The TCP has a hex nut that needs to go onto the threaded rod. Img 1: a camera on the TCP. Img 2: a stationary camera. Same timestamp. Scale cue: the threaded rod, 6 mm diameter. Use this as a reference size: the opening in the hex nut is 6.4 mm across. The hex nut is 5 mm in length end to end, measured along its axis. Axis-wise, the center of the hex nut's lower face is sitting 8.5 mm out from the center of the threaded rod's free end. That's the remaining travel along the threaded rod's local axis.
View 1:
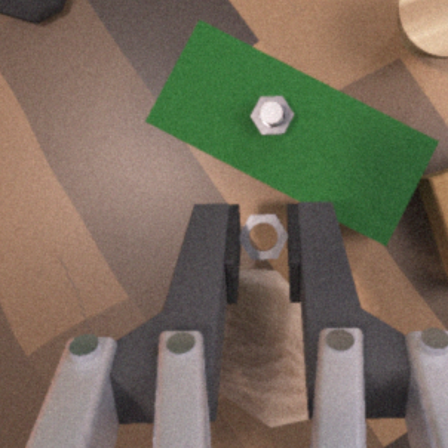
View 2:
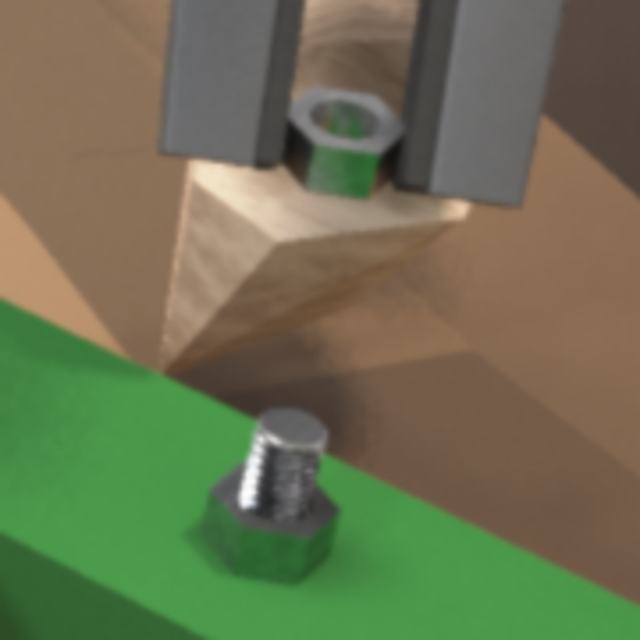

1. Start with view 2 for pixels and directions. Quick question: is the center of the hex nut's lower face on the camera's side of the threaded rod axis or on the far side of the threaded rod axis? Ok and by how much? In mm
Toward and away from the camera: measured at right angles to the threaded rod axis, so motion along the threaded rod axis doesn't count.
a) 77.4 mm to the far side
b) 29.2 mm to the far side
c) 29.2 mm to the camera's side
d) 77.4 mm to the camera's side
b
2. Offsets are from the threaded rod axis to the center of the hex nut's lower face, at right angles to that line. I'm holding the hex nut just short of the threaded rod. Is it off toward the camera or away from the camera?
It's off away from the camera.
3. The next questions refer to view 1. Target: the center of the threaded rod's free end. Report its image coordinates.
(271, 112)
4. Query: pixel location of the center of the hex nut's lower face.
(263, 235)
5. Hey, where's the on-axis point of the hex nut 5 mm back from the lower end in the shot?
(263, 236)
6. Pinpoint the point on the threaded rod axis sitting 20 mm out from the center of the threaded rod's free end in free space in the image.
(268, 102)
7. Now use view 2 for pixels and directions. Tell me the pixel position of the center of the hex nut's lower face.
(334, 168)
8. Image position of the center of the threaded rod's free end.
(293, 426)
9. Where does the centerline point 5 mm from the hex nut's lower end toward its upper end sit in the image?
(345, 120)
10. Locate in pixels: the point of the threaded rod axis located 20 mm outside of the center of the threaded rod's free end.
(342, 222)
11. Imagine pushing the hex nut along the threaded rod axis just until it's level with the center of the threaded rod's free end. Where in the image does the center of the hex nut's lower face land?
(315, 250)
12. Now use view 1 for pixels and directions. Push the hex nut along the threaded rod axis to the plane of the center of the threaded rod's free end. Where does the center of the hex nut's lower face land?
(265, 232)
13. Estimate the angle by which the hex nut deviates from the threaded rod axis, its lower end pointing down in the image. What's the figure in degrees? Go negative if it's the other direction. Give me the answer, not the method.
2.5
